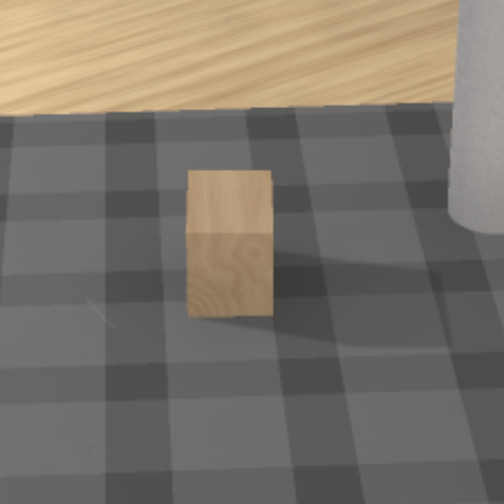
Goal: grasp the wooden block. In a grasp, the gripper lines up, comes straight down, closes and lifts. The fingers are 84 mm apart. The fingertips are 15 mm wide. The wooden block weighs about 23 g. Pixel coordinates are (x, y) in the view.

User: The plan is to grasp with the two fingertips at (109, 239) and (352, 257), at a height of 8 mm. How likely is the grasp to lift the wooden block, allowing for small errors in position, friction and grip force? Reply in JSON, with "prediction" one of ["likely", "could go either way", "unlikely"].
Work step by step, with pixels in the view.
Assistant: Way in: clear.
The fingers overlap it by 24 mm from their tips.
Width at the pads: 30 mm
Once gripped, the pads press on it about 5° from head-on.
Weight: about 23 g
Center of mass: (230, 242), 8 mm horizontally from the middle of where it's gripped
The pads can hold that.
Answer: {"prediction": "likely"}
